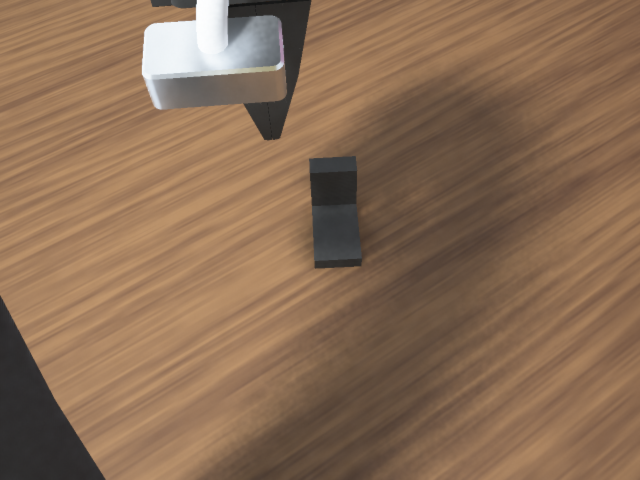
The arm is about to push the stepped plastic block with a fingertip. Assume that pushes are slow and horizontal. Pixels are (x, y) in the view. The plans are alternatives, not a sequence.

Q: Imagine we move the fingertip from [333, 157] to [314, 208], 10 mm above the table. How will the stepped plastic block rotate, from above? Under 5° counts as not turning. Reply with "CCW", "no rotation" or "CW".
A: CCW

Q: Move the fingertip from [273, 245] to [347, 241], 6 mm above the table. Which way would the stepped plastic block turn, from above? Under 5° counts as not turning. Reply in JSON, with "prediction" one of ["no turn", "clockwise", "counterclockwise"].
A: {"prediction": "counterclockwise"}

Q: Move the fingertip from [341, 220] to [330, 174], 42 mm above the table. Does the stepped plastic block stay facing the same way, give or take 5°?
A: Yes.

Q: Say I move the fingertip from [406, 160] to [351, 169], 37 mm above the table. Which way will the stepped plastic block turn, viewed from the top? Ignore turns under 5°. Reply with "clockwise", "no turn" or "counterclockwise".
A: counterclockwise

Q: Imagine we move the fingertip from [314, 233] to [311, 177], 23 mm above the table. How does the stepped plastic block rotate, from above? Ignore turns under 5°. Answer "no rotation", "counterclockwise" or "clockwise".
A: clockwise

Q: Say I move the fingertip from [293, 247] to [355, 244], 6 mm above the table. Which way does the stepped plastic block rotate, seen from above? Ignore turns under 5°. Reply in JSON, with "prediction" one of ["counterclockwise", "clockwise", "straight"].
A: {"prediction": "counterclockwise"}
